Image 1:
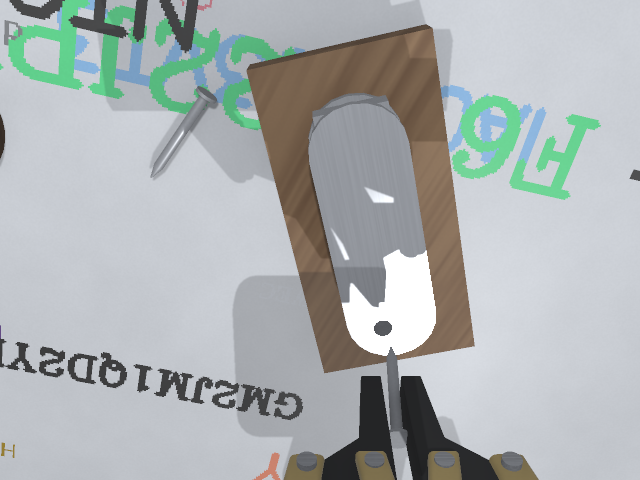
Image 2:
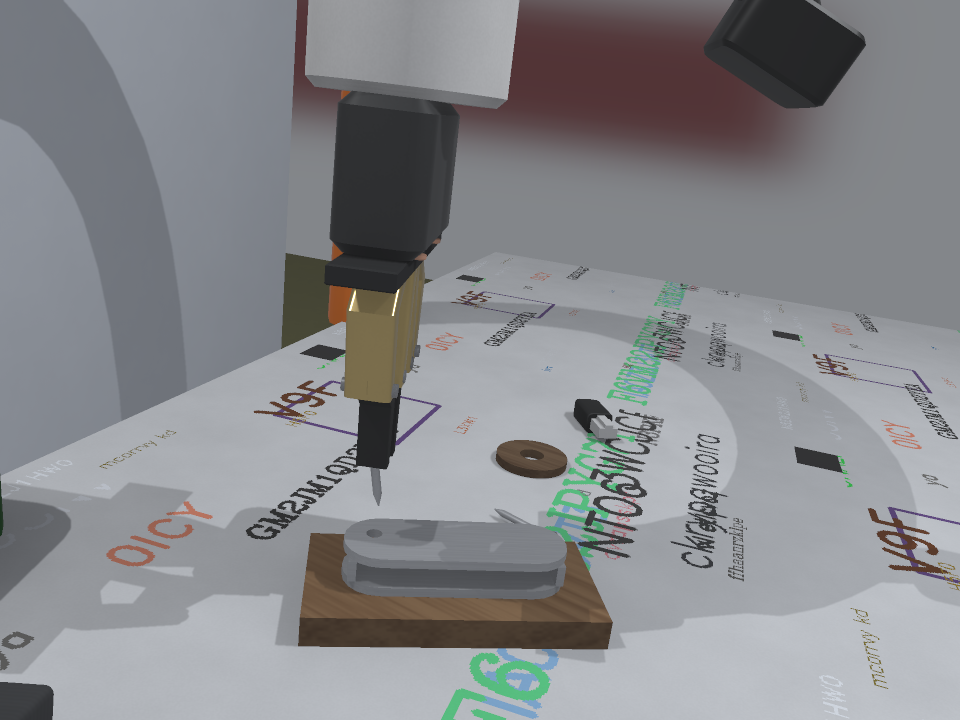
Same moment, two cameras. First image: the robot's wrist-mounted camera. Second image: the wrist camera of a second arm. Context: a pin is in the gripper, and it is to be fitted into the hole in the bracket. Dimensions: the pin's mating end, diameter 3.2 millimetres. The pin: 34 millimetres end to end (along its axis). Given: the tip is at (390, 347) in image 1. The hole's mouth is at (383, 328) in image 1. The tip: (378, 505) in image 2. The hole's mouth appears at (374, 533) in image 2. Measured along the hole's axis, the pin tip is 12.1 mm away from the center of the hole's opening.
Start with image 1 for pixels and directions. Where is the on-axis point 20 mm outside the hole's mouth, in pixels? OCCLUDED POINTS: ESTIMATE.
(390, 365)
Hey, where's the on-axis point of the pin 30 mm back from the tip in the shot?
(396, 428)
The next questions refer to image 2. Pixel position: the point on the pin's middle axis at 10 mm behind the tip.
(376, 480)
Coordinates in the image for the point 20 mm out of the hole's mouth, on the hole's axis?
(378, 484)
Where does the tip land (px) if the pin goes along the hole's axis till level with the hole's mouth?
(376, 535)
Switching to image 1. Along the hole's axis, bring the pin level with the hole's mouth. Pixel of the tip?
(386, 325)
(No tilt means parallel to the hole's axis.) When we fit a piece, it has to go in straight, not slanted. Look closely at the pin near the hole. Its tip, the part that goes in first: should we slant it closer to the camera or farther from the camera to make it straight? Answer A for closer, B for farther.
B
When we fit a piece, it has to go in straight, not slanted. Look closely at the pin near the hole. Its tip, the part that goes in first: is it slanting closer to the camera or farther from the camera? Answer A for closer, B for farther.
A
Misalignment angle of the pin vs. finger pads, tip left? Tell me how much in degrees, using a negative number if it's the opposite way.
-3
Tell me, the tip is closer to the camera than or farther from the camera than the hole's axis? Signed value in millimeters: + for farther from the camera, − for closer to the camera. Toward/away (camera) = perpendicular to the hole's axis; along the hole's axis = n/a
-0.6
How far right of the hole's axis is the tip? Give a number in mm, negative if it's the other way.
1.3
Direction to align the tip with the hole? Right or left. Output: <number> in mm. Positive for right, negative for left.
-1.3
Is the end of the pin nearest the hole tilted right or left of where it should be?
right
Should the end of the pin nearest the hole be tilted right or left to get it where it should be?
left
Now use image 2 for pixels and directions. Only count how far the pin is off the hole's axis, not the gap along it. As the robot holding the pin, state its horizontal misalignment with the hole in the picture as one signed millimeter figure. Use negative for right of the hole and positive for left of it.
-0.7 mm
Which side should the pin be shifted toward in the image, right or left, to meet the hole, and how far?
Left, 0.7 mm
